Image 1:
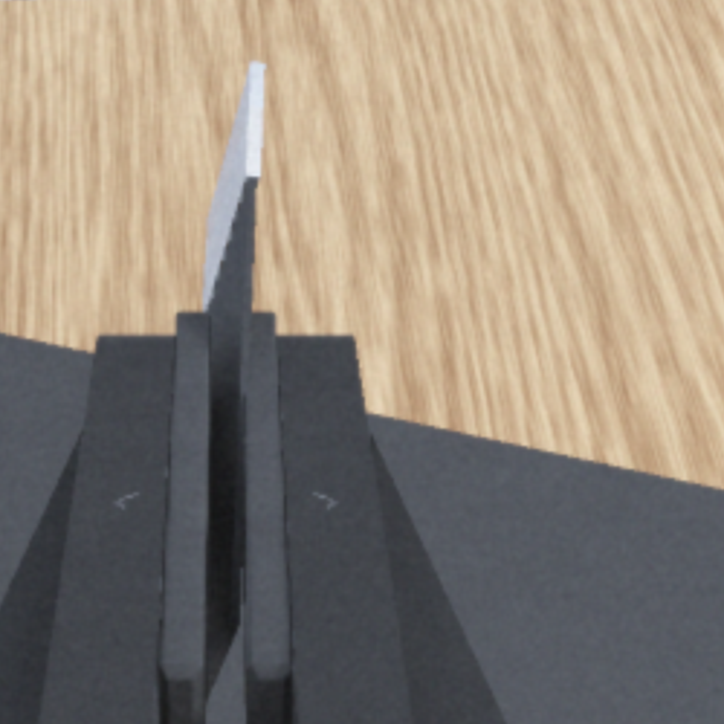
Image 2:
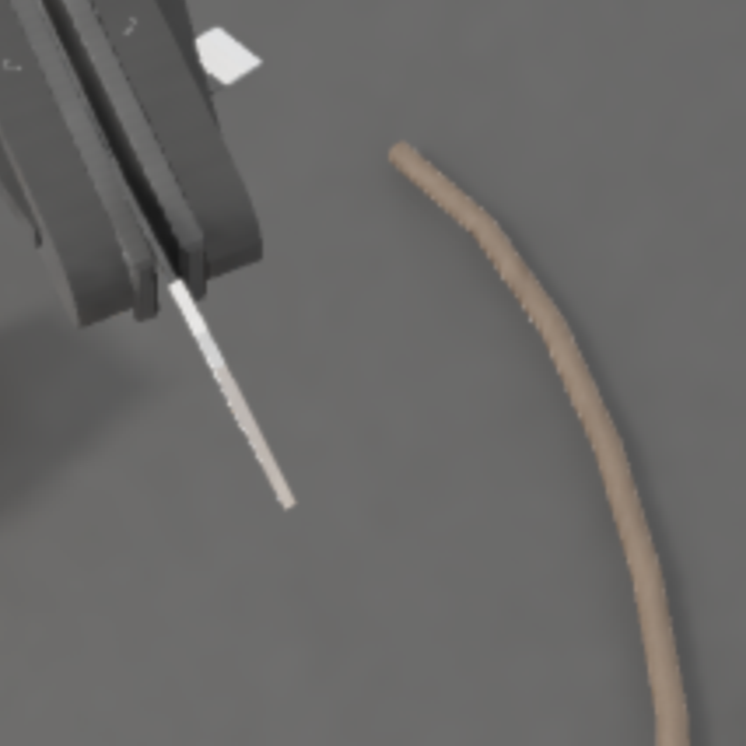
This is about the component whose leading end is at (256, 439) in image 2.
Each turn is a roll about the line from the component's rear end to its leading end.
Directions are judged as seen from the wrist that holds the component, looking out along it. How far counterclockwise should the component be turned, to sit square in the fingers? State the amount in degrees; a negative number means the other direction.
11

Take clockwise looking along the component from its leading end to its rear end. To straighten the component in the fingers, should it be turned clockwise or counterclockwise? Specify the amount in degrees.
Clockwise, 11 deg

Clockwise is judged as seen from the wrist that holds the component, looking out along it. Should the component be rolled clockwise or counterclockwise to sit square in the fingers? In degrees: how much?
Counterclockwise, 11 deg
